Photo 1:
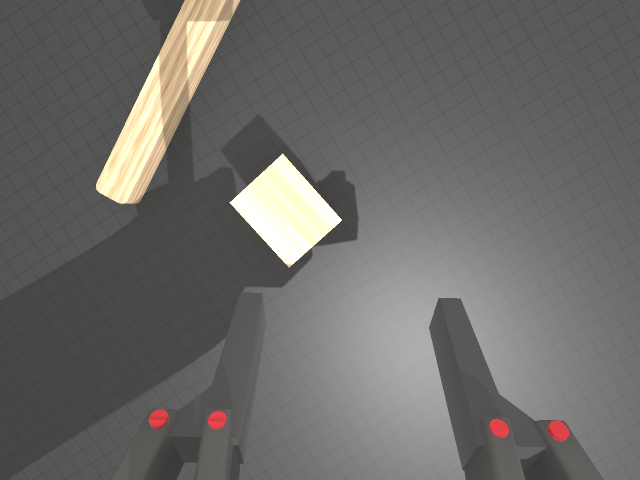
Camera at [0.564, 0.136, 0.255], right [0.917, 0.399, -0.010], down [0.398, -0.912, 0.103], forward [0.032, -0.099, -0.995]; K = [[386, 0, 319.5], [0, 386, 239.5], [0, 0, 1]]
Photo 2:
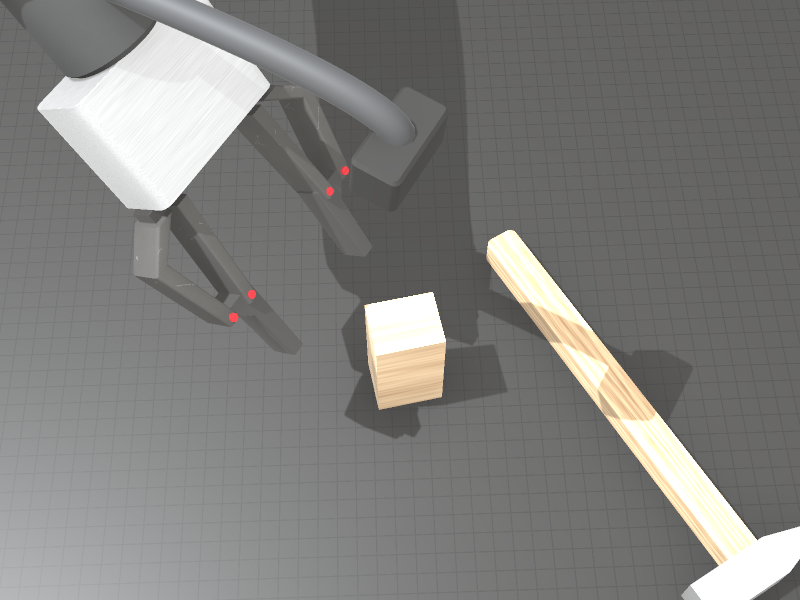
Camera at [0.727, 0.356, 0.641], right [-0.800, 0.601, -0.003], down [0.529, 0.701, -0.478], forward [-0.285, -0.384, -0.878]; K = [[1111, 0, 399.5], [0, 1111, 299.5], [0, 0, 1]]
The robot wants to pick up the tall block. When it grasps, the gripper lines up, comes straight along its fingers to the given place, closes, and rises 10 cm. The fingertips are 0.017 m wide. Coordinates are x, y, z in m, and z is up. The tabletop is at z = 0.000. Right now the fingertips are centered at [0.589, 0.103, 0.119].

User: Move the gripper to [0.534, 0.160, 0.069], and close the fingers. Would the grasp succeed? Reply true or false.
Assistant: false

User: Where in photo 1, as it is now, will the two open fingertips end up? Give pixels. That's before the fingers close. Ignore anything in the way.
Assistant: [221, 125] and [350, 128]

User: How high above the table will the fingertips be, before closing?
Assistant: 0.069 m

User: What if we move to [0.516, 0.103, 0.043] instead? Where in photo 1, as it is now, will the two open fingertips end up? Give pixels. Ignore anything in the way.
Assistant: [164, 218] and [274, 221]

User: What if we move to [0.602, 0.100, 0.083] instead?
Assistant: [301, 303] and [435, 307]

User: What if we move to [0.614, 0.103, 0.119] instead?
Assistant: [327, 336] and [496, 340]

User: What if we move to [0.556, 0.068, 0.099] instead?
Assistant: [168, 340] and [314, 344]
